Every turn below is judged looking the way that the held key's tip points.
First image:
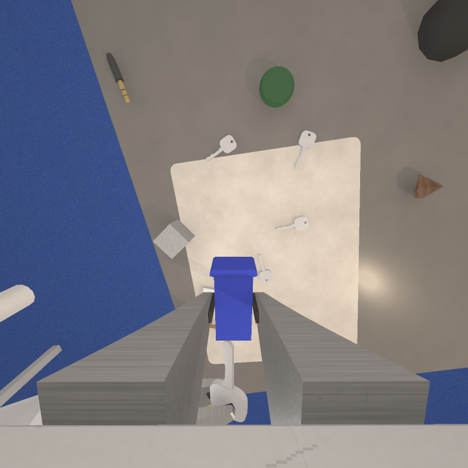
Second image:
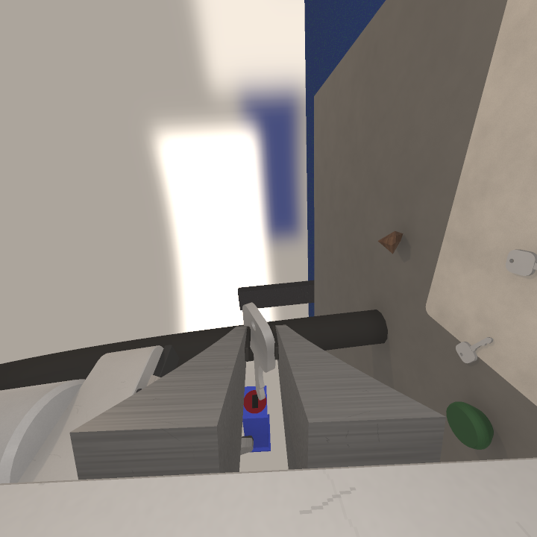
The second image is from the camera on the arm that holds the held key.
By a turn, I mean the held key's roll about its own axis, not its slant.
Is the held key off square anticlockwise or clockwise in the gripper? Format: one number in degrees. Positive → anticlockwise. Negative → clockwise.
25
